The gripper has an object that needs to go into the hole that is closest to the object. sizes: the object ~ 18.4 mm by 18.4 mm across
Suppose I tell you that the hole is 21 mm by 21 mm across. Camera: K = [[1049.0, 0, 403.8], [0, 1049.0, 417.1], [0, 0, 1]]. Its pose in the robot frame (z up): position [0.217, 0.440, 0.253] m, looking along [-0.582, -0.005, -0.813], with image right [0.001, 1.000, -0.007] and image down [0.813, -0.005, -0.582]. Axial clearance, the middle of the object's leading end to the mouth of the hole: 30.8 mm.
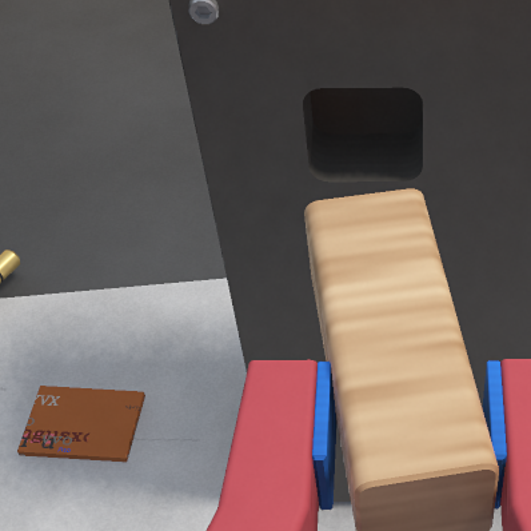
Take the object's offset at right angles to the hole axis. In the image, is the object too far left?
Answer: No
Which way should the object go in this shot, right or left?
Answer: It should go left.
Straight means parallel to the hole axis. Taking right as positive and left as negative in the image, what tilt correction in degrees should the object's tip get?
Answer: 10.1°
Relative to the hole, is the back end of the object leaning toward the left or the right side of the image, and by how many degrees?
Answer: Toward the right side, 10.1 degrees
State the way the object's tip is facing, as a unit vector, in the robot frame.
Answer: [-0.98, -0.18, 0.00]
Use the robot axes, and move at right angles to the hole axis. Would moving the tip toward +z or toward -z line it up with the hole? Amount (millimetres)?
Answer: -z, 6 mm
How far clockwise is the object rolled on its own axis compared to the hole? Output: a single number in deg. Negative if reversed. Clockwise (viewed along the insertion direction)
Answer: 0.0
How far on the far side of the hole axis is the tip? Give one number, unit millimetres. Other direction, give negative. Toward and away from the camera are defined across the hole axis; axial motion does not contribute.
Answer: -6
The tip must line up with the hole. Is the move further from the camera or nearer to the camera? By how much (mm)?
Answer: further, 6 mm
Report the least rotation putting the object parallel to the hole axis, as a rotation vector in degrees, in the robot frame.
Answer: [0, 0, -10]
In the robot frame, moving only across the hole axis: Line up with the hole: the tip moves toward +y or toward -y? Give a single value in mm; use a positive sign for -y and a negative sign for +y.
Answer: 1
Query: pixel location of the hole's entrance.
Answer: [364, 136]
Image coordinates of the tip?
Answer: [365, 236]
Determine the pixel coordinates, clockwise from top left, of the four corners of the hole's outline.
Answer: [300, 88], [423, 87], [422, 181], [310, 182]
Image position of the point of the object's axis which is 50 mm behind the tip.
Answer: [425, 504]
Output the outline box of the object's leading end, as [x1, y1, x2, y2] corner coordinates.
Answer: [306, 187, 419, 281]
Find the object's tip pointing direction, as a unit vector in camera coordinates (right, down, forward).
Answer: [-0.18, -0.80, 0.57]
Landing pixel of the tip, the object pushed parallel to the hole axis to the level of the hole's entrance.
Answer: [369, 110]
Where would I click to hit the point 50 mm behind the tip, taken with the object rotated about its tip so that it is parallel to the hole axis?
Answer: [357, 509]
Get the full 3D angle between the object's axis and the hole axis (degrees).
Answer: 10.1°
